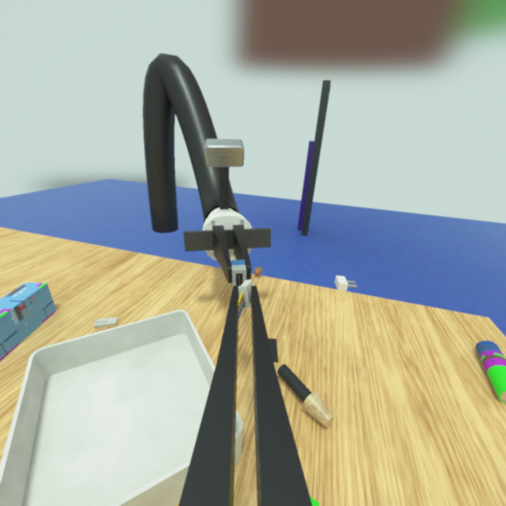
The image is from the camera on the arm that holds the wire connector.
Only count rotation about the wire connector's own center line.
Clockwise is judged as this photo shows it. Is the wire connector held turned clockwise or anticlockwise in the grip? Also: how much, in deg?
Anticlockwise, 10°
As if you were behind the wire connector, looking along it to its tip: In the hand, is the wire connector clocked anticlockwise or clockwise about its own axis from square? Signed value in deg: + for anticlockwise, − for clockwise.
10
